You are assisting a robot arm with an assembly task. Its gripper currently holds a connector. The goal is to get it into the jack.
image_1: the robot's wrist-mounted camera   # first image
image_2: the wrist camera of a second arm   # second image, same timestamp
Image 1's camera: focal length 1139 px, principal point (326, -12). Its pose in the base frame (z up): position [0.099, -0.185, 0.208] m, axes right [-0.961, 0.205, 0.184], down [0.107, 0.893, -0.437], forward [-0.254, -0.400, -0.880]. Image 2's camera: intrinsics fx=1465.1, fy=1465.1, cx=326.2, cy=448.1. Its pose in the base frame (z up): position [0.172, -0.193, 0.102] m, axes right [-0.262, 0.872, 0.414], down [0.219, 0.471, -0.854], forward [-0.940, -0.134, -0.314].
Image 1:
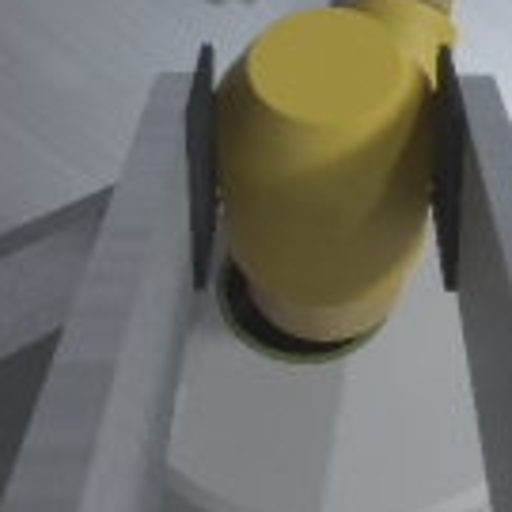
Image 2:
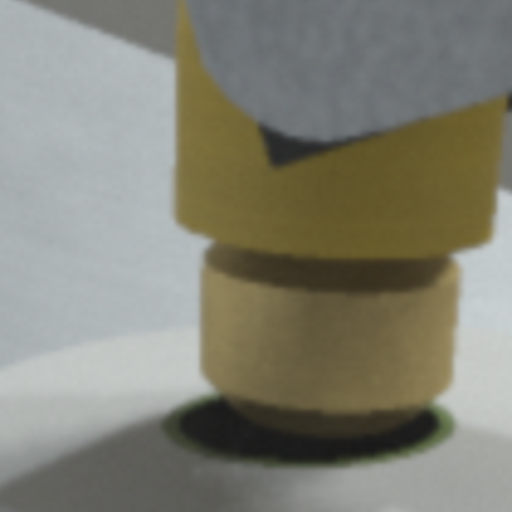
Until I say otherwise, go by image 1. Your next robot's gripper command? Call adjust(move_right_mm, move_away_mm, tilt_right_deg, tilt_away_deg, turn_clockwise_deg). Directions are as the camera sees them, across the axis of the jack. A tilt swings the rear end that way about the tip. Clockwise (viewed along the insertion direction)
adjust(-2.4, -0.1, 0, 4, 0)
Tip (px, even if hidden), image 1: (325, 280)
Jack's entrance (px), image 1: (305, 284)
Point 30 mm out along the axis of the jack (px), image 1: (303, 118)
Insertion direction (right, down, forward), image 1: [0.00, 0.75, 0.66]
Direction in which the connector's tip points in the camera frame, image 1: [0.00, 0.71, 0.71]
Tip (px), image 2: (323, 406)
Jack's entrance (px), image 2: (308, 421)
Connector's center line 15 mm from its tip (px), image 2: (334, 208)
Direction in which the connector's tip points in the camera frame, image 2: [-0.05, 0.94, 0.35]
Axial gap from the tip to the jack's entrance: 1 mm
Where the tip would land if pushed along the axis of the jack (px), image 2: (323, 413)
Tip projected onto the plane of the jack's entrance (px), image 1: (325, 283)
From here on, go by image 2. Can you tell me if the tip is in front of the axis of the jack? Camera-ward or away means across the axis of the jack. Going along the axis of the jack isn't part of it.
No
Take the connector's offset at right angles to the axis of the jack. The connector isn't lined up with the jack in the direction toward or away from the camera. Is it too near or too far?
Too far
